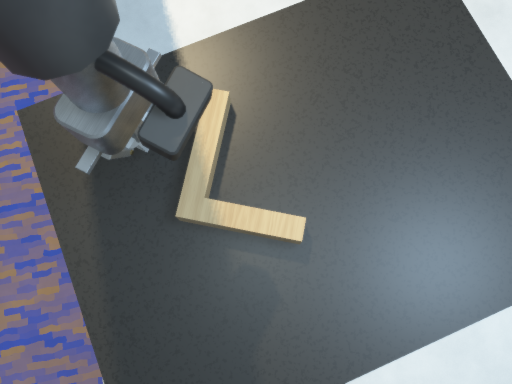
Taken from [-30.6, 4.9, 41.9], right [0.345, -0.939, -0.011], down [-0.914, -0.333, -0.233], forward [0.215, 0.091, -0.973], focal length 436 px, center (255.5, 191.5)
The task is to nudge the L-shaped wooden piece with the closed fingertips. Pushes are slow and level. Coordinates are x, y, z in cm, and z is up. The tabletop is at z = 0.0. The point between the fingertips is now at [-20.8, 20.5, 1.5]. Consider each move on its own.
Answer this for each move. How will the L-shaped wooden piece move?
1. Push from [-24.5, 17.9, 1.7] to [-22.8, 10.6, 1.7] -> It slides, and turns counterclockwise by about 20° (seen from above).
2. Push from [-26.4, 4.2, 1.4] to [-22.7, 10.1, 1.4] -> It slides, and turns counterclockwise by about 15° (seen from above).
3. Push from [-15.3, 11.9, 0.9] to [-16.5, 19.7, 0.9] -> It slides, and turns counterclockwise by about 35° (seen from above).
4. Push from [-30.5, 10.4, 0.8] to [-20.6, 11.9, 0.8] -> It slides along with almost no turn.
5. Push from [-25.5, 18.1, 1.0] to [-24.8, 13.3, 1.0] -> It slides, and turns counterclockwise by about 15° (seen from above).
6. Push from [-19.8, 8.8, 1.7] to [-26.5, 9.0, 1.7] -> It slides, and turns clockwise by about 20° (seen from above).
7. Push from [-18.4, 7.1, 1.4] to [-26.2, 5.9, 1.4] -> It slides, and turns clockwise by about 25° (seen from above).
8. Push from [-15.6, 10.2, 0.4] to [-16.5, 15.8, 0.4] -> It slides, and turns counterclockwise by about 15° (seen from above).
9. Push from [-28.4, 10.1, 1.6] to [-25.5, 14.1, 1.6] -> It slides, and turns clockwise by about 10° (seen from above).
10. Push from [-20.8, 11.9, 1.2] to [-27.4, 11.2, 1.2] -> It slides along with almost no turn.
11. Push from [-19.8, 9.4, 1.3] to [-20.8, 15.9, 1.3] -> It slides, and turns counterclockwise by about 10° (seen from above).
